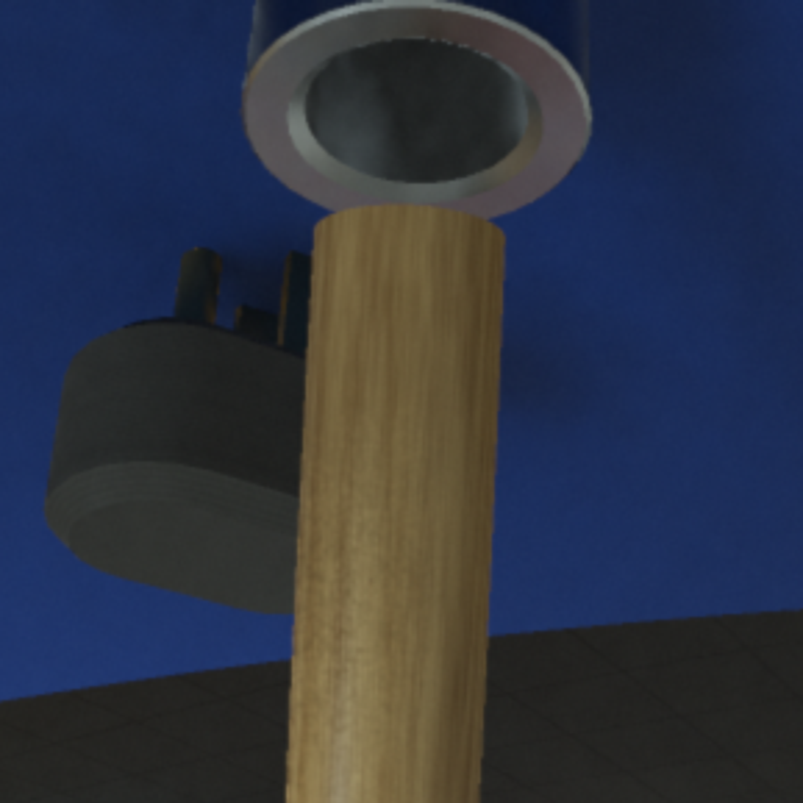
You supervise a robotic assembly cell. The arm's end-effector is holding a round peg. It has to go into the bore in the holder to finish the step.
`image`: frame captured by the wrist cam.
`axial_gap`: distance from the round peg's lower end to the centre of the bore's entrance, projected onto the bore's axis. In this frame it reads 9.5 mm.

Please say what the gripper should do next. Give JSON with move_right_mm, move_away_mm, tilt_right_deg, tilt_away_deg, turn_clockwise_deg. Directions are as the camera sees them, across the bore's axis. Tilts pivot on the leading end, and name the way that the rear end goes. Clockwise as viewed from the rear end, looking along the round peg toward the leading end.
{"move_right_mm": 0.0, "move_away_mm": -2.6, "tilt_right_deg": 0, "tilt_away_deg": -21, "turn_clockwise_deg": 0}
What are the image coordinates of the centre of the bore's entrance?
[415, 125]
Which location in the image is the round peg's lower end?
[409, 235]
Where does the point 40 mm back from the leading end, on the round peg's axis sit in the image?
[385, 749]
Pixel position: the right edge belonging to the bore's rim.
[527, 132]
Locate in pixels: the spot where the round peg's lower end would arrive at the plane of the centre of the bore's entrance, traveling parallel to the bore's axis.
[414, 146]
